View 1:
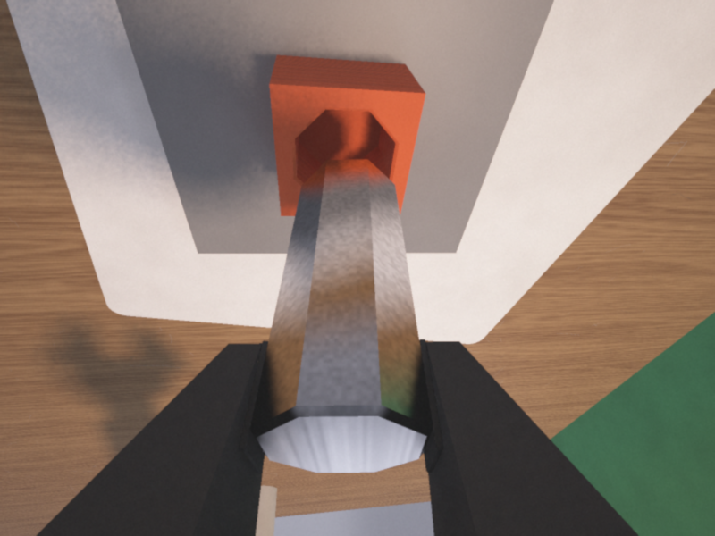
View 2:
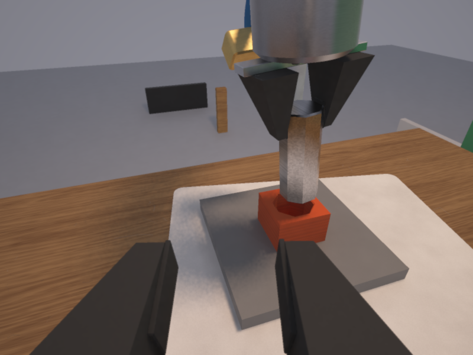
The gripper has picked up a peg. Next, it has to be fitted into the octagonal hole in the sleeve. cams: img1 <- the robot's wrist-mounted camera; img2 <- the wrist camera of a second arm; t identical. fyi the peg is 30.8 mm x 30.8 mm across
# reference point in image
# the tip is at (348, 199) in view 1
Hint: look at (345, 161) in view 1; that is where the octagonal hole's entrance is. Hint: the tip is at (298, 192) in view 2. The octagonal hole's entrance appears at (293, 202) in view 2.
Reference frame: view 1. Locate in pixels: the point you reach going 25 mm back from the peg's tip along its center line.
(347, 247)

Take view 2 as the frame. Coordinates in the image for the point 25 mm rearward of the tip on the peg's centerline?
(299, 169)

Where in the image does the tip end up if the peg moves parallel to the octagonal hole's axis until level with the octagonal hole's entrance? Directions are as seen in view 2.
(296, 206)

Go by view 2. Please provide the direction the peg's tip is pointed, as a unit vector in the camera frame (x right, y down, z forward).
[0.09, 0.82, 0.56]

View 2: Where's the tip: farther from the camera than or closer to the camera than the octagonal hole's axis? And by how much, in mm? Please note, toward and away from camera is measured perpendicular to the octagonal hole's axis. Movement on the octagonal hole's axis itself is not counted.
5 mm closer

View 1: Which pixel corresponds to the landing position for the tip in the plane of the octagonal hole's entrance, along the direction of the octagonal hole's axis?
(345, 176)

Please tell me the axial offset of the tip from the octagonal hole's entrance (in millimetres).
15

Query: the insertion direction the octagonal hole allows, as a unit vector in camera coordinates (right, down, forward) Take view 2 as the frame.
[0.00, 0.84, 0.54]

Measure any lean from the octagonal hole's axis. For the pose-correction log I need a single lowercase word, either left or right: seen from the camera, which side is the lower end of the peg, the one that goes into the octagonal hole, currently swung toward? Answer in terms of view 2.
right

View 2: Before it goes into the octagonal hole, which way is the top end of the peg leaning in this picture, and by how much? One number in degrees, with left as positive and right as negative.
5°

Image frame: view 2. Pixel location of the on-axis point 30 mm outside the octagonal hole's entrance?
(296, 175)

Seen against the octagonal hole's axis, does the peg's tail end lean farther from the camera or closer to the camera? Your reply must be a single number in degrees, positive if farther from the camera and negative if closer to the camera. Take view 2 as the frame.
-3
